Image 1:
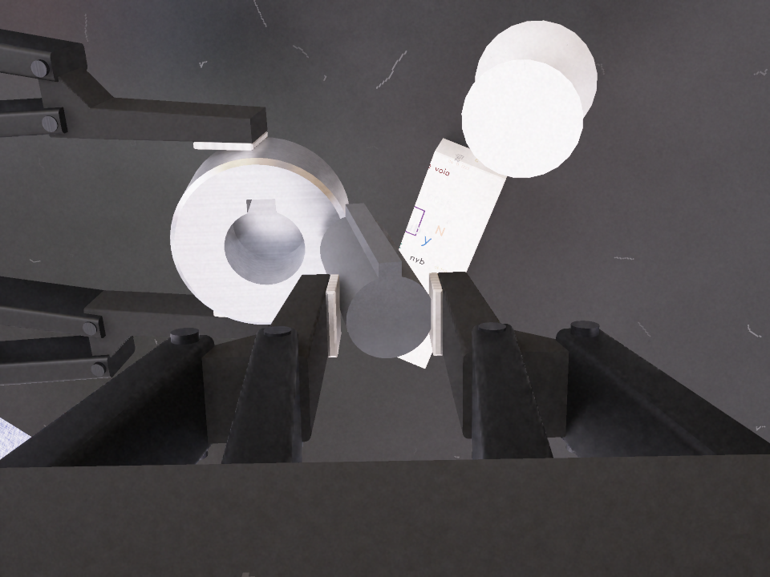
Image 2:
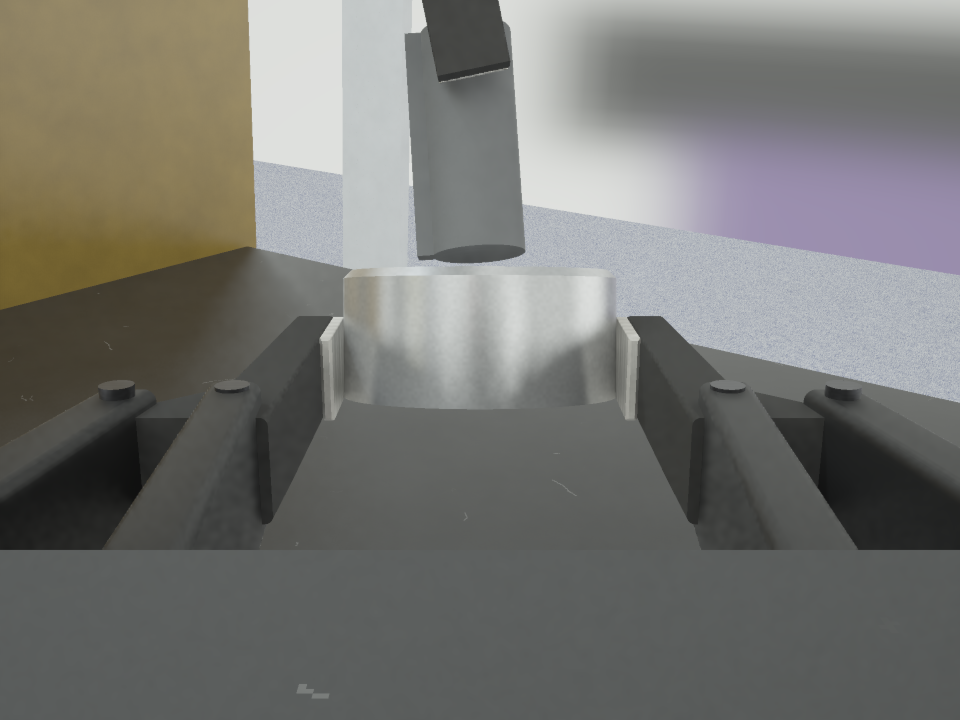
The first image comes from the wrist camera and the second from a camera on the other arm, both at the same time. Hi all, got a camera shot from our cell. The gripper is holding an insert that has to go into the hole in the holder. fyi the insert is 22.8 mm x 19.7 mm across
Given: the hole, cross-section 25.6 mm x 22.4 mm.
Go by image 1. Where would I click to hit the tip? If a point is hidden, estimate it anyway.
x=355, y=249
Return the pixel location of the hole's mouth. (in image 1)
x=264, y=248
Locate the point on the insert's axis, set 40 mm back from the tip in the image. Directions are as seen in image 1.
x=383, y=303
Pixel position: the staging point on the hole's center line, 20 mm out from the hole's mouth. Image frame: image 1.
x=258, y=277
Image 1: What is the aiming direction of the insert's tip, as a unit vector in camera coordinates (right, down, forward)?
[-0.19, -0.36, 0.91]
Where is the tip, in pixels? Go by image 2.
x=479, y=254
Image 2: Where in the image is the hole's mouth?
x=482, y=271
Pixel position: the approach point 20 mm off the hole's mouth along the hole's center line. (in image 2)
x=482, y=163
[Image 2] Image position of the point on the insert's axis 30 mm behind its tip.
x=470, y=116
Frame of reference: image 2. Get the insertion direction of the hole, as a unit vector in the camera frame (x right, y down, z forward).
[0.00, 1.00, 0.06]
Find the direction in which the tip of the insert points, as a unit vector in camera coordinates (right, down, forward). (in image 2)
[0.06, 0.99, -0.09]
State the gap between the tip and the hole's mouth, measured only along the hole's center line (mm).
4.4 mm
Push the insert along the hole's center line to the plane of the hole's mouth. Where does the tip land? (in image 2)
x=479, y=275
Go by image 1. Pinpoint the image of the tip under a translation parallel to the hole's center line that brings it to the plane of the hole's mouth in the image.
x=355, y=243
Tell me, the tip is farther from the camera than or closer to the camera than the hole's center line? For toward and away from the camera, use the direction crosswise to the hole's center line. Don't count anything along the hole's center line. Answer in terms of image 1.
Closer
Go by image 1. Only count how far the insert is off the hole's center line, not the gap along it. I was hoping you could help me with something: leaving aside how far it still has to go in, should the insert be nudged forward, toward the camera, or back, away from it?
back
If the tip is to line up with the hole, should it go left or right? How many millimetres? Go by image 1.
Left, 24.9 mm
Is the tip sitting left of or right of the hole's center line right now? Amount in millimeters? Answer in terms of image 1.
Right, 24.9 mm
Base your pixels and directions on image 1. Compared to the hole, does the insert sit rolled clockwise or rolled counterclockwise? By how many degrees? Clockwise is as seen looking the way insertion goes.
Clockwise, 1°
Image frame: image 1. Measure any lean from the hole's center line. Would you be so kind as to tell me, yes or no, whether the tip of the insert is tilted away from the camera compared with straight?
Yes
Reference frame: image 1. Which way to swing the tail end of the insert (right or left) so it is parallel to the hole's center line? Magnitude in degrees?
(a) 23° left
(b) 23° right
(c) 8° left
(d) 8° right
c
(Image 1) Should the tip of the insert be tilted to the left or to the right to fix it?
The tip should be tilted to the right.
